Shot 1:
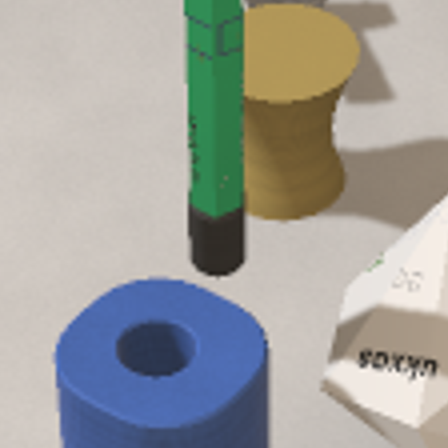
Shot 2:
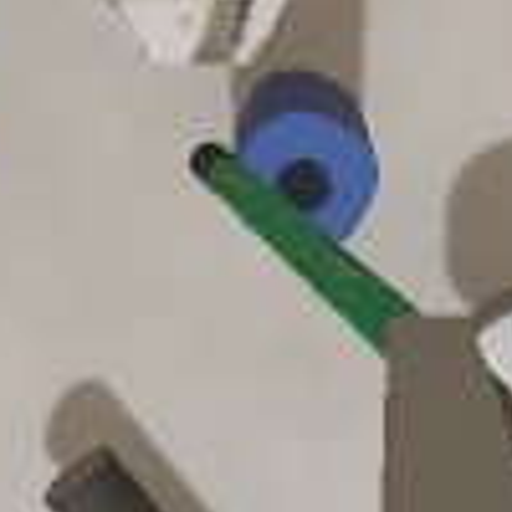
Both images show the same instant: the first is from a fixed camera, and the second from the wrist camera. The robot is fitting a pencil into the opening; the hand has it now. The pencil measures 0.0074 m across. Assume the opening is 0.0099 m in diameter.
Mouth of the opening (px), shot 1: (157, 347)
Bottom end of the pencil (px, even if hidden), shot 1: (218, 257)
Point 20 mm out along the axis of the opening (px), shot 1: (151, 230)
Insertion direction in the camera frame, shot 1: [0.08, 0.69, 0.72]
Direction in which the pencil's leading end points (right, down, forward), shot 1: [0.08, 0.49, 0.87]
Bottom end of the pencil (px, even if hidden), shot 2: (209, 161)
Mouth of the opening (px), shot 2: (303, 186)
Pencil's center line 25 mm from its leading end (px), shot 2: (241, 189)
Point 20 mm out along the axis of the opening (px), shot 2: (306, 217)
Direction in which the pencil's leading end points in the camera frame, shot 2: [-0.23, -0.30, 0.92]
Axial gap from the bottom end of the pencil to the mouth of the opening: 0.8 mm
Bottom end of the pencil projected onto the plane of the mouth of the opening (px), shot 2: (209, 159)
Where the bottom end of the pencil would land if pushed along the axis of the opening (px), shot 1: (218, 261)

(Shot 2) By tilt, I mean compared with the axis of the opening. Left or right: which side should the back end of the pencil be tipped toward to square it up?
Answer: Left

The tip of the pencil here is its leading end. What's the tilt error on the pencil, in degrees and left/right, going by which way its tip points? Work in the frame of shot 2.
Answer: 14° left

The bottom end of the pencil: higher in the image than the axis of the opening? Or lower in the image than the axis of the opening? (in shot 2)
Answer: Higher

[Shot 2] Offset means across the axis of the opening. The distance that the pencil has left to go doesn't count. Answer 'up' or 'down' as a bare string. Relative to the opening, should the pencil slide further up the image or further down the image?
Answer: down

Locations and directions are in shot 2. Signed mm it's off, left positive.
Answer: 16.6 mm

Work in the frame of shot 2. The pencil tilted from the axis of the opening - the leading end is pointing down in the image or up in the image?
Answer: Down

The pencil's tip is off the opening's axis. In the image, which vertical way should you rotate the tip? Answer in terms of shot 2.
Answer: Up

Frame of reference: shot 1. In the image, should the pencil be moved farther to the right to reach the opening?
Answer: No
